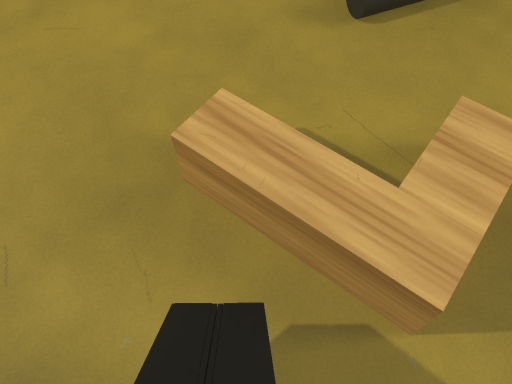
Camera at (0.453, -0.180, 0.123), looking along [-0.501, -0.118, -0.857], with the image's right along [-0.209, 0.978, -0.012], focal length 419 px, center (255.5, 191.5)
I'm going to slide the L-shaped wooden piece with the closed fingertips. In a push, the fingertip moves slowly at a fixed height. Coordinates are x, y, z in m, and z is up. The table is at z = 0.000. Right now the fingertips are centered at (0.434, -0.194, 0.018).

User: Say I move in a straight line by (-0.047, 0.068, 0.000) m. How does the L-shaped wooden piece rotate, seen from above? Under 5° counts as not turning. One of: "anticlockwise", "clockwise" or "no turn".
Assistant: anticlockwise
